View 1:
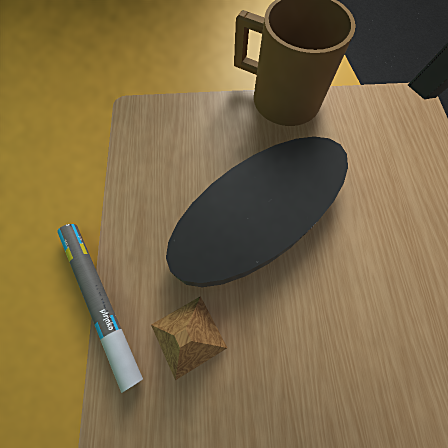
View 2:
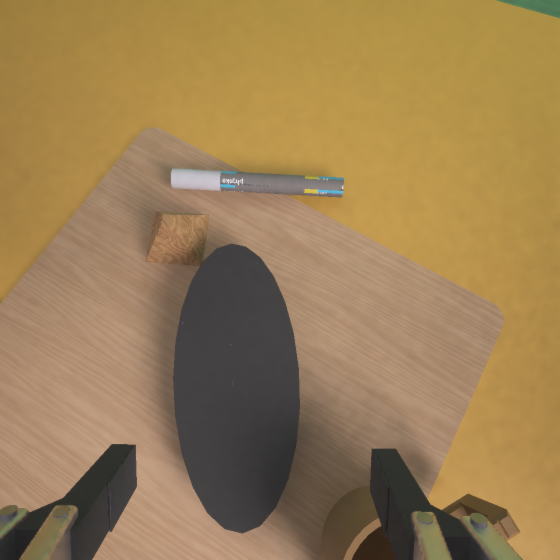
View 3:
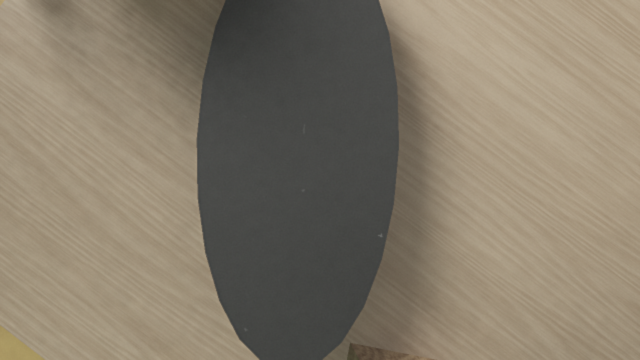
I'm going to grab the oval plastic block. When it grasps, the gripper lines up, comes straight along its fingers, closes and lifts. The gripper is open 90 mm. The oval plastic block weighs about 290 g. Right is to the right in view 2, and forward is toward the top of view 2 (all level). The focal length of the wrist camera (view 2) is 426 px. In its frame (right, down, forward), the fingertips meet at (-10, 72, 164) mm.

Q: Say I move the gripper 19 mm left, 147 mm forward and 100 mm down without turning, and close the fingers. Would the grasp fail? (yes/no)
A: yes

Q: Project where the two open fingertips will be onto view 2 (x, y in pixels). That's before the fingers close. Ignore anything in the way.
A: (176, 226) and (302, 228)

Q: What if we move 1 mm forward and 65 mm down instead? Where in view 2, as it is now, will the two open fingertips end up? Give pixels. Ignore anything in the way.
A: (176, 449) and (345, 452)

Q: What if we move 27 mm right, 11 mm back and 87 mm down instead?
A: (231, 469) and (388, 471)

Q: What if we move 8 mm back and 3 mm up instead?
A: (131, 489) and (373, 493)

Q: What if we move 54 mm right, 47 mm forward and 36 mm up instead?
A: (275, 325) and (543, 329)

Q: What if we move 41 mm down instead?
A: (164, 456) and (353, 459)

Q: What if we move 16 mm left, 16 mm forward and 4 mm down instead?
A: (103, 422) and (325, 426)

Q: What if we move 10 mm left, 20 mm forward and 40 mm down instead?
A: (147, 412) and (331, 415)
